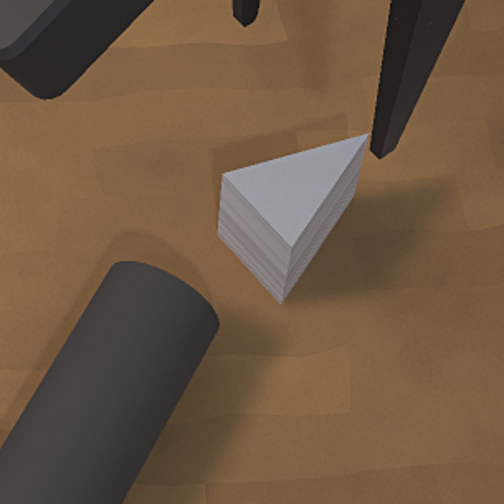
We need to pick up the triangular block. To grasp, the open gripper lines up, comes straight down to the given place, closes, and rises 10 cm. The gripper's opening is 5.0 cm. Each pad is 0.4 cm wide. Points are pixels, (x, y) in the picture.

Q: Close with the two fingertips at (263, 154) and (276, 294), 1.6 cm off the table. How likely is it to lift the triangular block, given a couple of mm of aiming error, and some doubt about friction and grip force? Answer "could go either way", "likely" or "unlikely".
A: could go either way
